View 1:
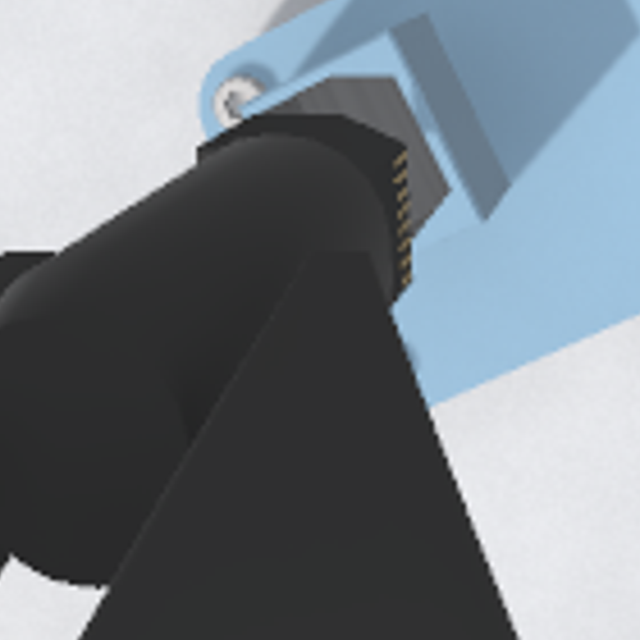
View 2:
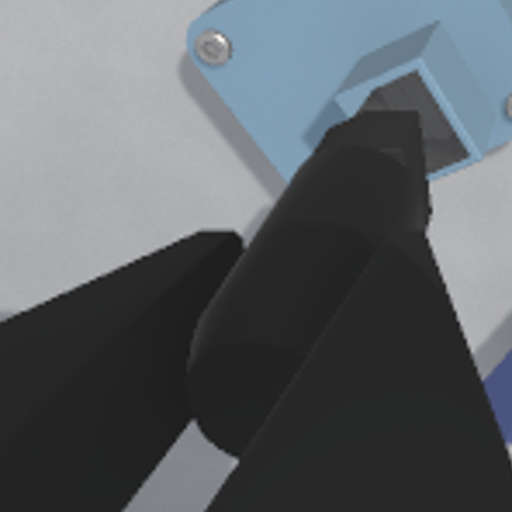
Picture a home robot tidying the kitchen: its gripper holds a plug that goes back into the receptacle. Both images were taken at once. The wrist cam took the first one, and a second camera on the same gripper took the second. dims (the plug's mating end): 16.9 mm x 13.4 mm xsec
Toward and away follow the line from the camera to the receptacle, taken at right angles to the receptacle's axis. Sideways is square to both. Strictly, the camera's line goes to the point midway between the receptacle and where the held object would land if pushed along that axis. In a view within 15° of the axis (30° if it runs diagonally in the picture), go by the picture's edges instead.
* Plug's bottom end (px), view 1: (333, 211)
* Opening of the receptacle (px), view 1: (359, 164)
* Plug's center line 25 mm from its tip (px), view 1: (237, 299)
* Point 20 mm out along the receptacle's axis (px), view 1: (304, 208)
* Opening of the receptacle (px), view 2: (409, 130)
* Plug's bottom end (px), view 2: (381, 163)
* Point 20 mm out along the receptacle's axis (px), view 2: (380, 190)
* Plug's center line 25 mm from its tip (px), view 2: (339, 251)
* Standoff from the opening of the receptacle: 14.4 mm
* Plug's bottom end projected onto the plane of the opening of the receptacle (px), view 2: (401, 121)
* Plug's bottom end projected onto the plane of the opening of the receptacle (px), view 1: (370, 180)
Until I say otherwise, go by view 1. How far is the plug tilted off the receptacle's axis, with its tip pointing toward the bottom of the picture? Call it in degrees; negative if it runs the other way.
-2
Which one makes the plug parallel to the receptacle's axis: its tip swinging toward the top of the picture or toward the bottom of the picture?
Down
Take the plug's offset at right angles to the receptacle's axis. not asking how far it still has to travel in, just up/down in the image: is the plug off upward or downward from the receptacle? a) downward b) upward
a
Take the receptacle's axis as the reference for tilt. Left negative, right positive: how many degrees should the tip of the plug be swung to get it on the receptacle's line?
-2°
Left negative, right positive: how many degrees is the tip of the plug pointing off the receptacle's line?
2°
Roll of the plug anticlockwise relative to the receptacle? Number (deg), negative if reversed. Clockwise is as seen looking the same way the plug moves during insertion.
-25
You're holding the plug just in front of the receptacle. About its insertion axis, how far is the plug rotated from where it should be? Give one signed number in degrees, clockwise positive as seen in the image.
+25°
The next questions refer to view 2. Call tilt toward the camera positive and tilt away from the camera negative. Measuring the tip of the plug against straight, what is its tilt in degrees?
-3°
